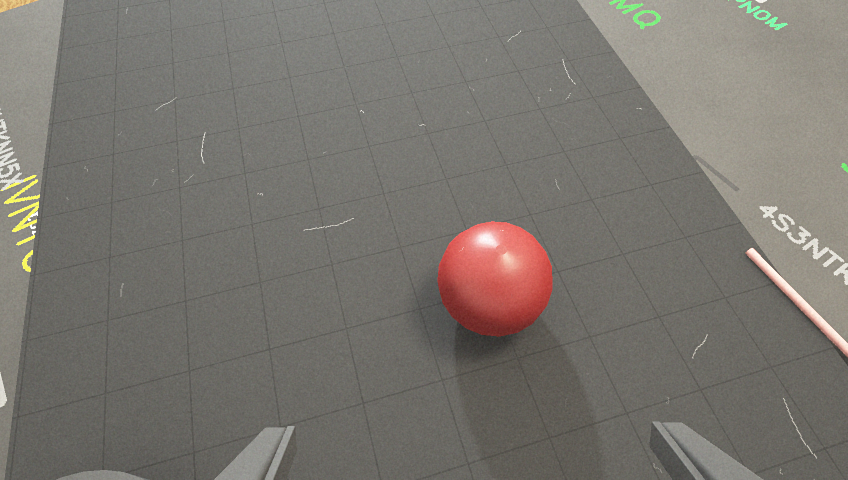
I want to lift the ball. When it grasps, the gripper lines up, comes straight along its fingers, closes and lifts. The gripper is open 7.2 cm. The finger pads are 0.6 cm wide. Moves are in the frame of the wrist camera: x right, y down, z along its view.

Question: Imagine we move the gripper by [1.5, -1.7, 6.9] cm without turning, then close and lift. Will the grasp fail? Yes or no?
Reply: Yes

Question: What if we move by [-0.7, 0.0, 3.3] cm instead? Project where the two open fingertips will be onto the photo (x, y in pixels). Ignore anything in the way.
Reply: [301, 391] and [571, 387]

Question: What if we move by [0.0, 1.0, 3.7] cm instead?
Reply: [329, 422] and [591, 419]
